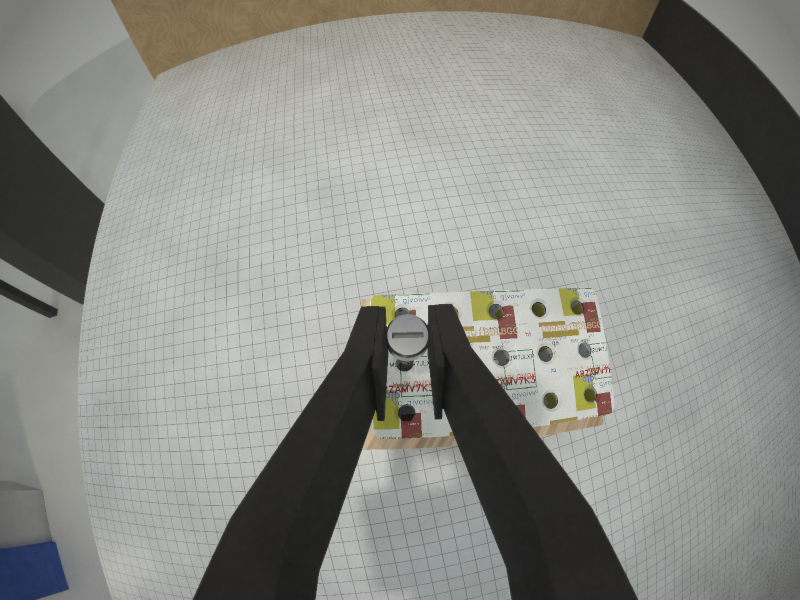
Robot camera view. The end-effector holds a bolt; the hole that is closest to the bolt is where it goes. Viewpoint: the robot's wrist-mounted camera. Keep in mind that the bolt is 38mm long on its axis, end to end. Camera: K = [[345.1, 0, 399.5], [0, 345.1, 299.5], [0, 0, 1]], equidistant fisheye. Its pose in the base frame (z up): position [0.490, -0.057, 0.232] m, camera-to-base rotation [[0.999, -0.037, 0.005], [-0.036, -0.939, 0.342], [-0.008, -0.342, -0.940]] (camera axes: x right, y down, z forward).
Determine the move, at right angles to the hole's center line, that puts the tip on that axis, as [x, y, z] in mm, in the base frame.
[-0.8, -0.9, 0.0]

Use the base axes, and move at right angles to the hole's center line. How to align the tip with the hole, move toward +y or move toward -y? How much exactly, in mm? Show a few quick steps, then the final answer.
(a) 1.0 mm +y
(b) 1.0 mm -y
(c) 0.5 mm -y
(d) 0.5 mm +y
Move to the right ≈ -0.7 mm, along [1.00, -0.04, 0.00]
Move toward the bottom of the picture ≈ 1.0 mm, along [-0.04, -1.00, 0.00]
y: -0.7 × -0.04 + 1.0 × -1.0 = -1.0 mm
Answer: b

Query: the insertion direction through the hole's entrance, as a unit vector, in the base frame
[0.00, 0.00, -1.00]

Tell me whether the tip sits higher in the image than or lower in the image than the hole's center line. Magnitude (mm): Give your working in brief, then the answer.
Tip at (406, 356), hole at (404, 362)
Gap along the axis ≈ 11.2 mm
Pushed straight in, it lands at (406, 360)
Its miss has a component of 2.0 px toward the top of the picture
Scale that way ≈ 2.08 px/mm
Offset = 2.0 / 2.08 = 1.0 mm
Answer: 1.0 mm higher

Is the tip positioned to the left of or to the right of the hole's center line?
right

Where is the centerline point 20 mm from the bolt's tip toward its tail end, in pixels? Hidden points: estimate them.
(407, 346)

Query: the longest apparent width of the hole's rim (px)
18

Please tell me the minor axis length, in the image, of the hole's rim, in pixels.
17

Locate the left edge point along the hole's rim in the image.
(395, 362)

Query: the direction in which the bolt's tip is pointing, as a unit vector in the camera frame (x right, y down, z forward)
[0.01, 0.34, 0.94]

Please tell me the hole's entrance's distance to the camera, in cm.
16.3 cm

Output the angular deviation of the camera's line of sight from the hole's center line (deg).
10
